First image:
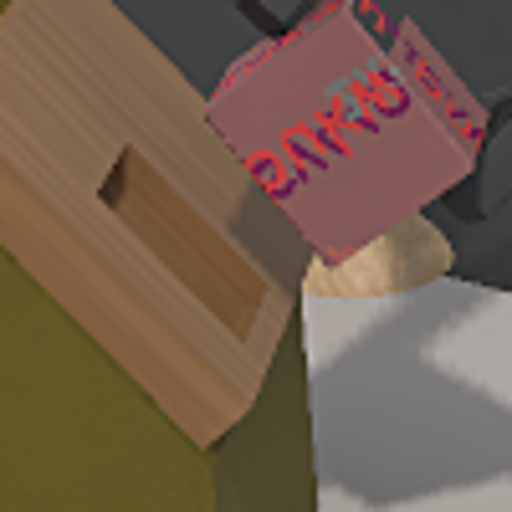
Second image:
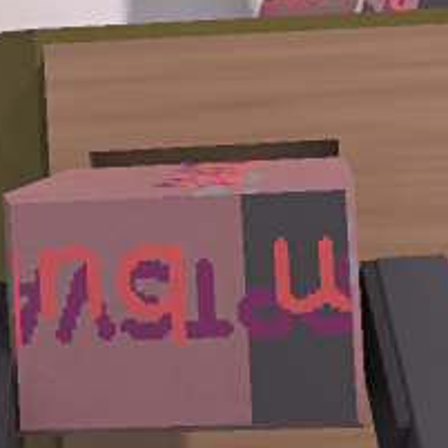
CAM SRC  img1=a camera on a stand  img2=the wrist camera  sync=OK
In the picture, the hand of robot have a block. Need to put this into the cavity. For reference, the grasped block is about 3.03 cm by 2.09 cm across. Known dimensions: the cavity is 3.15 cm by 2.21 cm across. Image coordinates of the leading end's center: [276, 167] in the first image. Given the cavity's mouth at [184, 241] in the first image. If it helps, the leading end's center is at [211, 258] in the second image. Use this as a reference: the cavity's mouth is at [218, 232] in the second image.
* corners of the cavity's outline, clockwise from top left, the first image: [127, 142], [269, 286], [243, 344], [95, 194]
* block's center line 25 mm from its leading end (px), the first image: [403, 76]
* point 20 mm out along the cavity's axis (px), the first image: [274, 160]
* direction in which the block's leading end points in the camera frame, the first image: [-0.74, 0.60, 0.32]
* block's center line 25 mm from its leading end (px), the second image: [185, 303]
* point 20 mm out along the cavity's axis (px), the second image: [221, 258]
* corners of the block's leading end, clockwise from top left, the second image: [77, 175], [338, 163], [348, 342], [86, 351]
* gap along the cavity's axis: 19.4 mm
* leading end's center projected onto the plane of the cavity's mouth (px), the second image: [210, 233]
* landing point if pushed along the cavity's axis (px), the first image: [189, 246]
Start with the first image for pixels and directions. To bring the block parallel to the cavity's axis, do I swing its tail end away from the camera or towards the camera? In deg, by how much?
towards, 1°
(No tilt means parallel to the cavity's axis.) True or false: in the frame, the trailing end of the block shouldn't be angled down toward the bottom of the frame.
True
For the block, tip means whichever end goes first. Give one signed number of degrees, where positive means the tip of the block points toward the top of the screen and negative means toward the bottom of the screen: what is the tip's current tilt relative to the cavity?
6
